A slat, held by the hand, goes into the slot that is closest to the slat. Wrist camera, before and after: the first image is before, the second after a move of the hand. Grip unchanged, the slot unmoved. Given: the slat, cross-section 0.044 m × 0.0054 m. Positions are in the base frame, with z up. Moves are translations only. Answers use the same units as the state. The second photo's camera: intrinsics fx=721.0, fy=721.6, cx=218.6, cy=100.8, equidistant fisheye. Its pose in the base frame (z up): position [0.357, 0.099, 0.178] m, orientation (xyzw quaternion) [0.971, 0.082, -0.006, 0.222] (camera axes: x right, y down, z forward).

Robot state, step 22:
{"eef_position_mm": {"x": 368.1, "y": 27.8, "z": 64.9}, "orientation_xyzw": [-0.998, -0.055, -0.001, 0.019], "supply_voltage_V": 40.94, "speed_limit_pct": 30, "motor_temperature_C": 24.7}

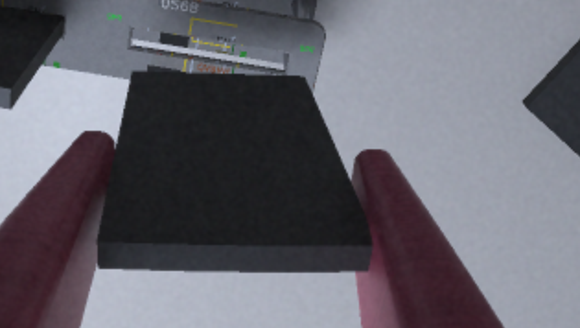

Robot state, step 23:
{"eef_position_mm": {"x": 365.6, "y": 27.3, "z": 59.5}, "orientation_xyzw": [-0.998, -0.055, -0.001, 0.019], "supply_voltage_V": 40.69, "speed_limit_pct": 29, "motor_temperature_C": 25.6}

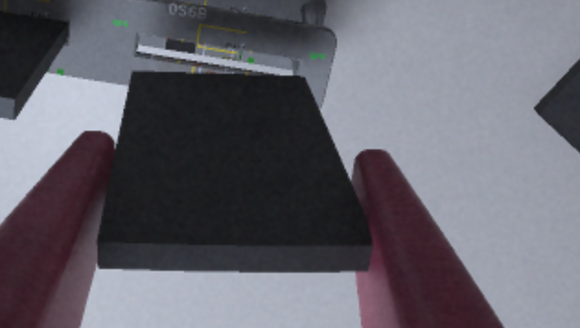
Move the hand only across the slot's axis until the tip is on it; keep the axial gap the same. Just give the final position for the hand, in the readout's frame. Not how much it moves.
{"x": 364.6, "y": 28.5, "z": 59.5}

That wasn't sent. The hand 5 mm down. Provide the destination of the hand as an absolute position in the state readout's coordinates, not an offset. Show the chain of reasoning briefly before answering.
Now at {"x": 365.6, "y": 27.3, "z": 59.5}
Move by {"x": 0.0, "y": 0.0, "z": -5.0}
x: 365.6 + 0.0 = 365.6
y: 27.3 + 0.0 = 27.3
z: 59.5 - 5.0 = 54.5
Answer: {"x": 365.6, "y": 27.3, "z": 54.5}

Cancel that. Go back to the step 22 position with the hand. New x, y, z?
{"x": 368.1, "y": 27.8, "z": 64.9}
